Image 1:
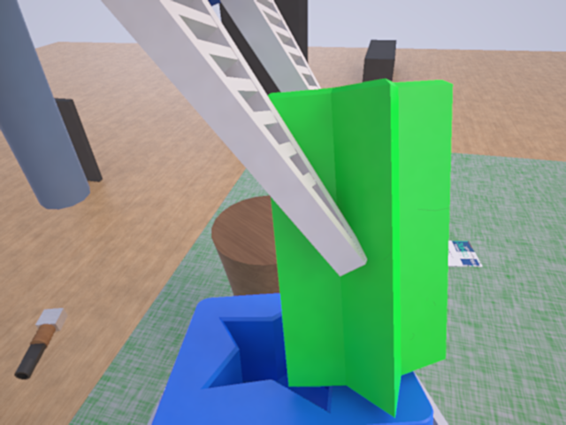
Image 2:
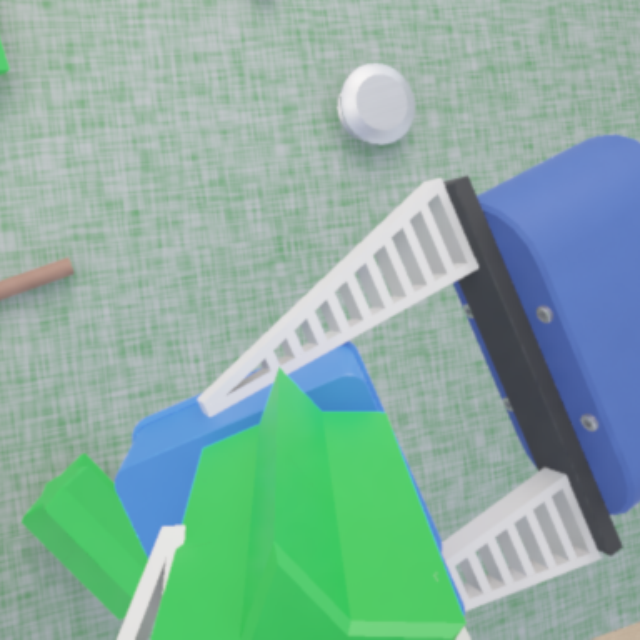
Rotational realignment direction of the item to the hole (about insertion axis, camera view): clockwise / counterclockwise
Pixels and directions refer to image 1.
counterclockwise
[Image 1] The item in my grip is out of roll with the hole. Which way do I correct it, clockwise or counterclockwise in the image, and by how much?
Counterclockwise, by 11°.
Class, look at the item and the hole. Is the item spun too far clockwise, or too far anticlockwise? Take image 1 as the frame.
clockwise
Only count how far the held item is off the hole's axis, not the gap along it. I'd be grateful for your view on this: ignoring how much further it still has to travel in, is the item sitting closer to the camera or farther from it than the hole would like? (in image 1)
closer
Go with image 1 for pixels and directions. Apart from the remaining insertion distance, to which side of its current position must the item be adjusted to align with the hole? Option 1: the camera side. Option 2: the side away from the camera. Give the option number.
2
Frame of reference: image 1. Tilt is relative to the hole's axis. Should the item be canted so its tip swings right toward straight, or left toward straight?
Left
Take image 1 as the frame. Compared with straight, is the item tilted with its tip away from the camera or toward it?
It's tilted with its tip toward the camera.
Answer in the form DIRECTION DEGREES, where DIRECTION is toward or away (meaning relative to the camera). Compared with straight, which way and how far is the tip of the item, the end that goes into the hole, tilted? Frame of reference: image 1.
toward 2
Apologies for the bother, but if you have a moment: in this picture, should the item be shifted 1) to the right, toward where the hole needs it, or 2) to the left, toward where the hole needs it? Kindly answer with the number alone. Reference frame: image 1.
2
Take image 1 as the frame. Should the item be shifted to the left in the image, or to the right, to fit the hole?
It should be shifted to the left.
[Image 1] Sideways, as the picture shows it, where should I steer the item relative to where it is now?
Further left
